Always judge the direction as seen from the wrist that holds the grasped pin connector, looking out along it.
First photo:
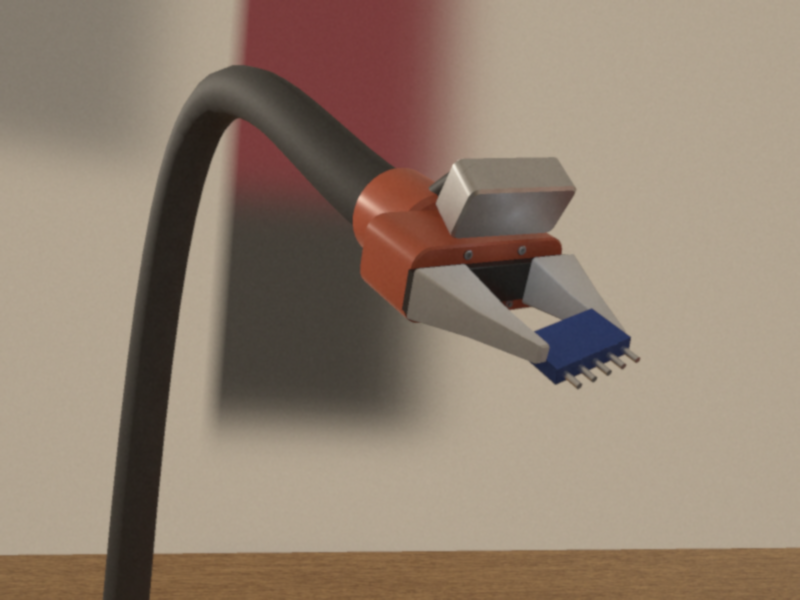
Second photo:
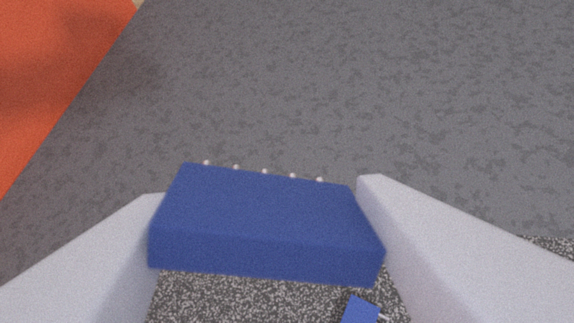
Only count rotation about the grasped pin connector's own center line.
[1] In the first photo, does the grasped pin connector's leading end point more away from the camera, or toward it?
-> Toward
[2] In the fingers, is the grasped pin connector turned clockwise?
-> Yes
